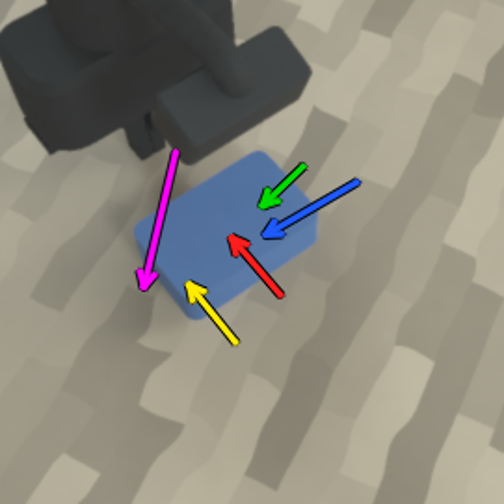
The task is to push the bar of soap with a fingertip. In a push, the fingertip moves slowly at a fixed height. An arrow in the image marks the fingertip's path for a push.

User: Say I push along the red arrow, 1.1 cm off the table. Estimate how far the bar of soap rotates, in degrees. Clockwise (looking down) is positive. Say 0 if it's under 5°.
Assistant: 0
